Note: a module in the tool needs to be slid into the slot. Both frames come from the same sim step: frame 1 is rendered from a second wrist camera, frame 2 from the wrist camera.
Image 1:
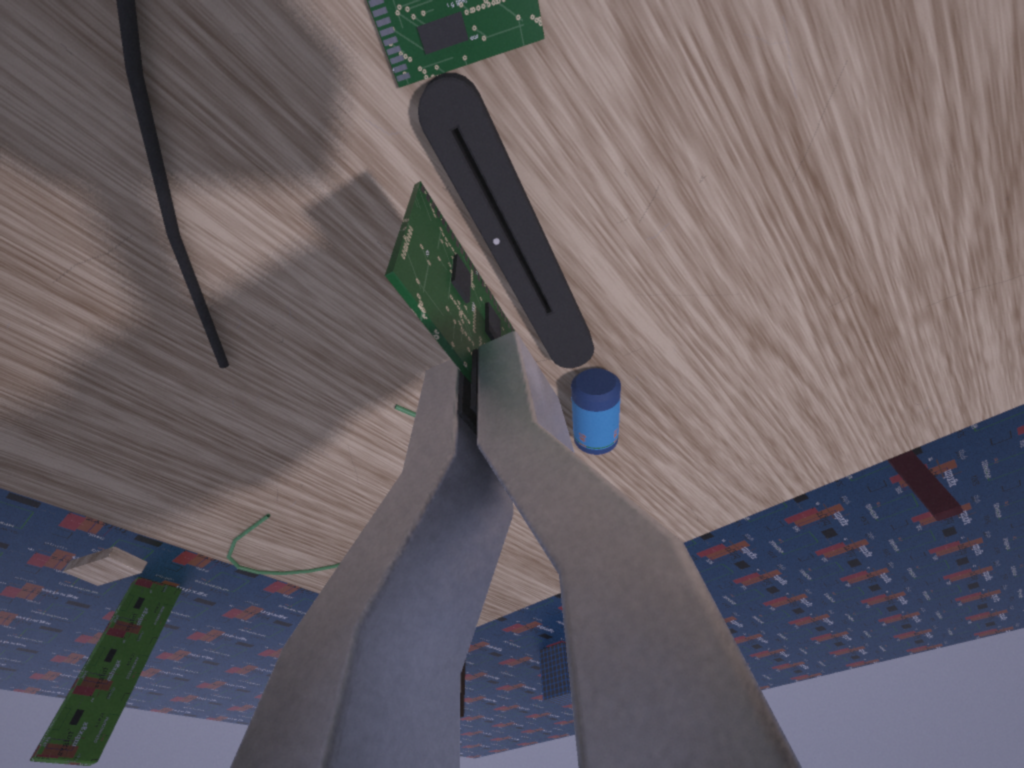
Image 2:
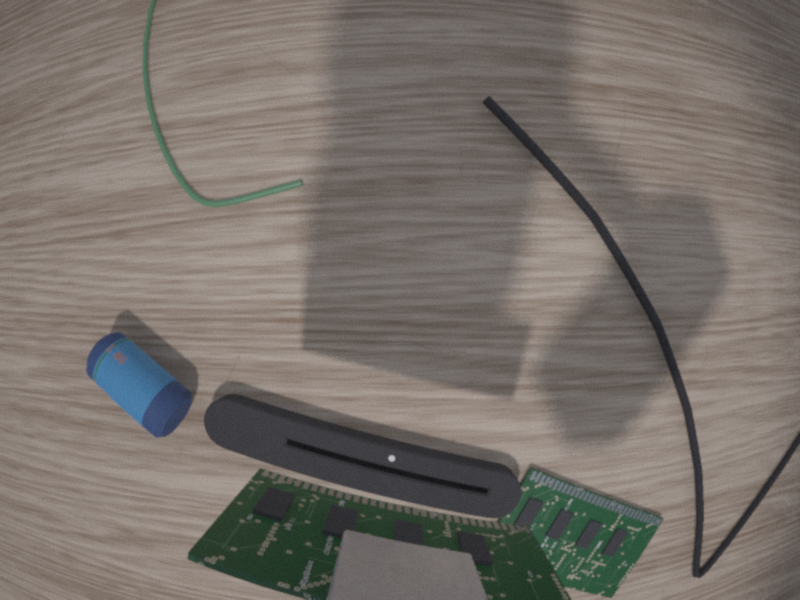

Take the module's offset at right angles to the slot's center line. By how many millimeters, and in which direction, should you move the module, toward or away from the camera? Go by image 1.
1.0 mm toward the camera

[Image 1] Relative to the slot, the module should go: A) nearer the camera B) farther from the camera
A

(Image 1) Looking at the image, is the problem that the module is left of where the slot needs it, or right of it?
It's left of it.
